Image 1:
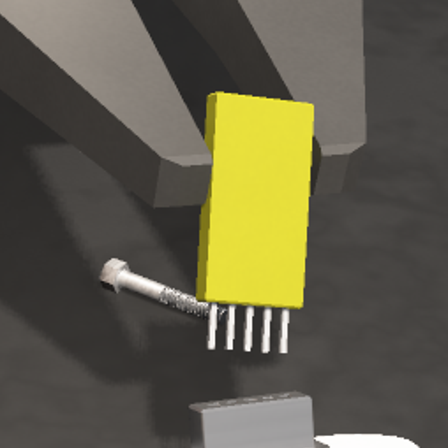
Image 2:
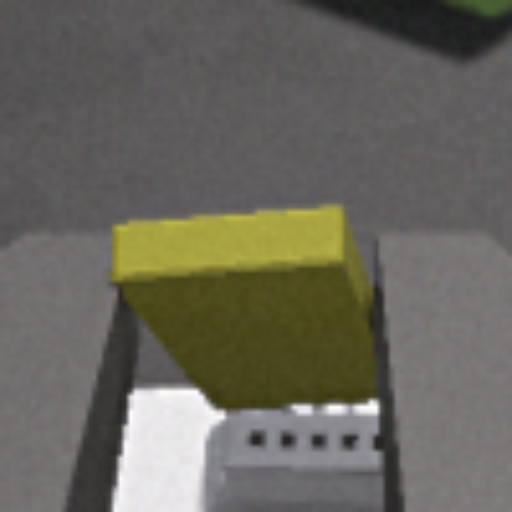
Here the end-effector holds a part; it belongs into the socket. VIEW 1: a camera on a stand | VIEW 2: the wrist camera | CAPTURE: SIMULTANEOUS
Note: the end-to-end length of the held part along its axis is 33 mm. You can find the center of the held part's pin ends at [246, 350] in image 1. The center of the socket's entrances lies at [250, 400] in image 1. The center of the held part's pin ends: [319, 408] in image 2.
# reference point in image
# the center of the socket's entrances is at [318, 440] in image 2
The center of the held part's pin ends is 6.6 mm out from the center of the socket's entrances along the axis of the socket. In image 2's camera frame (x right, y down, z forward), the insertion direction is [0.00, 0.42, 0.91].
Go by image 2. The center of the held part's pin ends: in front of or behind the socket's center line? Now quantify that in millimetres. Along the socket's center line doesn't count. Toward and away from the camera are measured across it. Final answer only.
0.0 mm
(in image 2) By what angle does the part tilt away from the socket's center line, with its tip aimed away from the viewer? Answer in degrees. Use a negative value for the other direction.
6.4
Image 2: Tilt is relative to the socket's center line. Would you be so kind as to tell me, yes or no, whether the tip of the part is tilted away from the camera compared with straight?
Yes
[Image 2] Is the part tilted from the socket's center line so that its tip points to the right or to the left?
Right
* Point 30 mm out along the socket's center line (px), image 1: [234, 173]
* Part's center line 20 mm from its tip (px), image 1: [255, 199]
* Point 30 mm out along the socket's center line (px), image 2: [323, 265]
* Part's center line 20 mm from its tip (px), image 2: [269, 320]
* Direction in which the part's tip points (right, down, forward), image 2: [0.17, 0.32, 0.93]
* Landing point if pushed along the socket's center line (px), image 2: [318, 440]
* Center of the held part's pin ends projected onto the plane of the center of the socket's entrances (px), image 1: [250, 400]
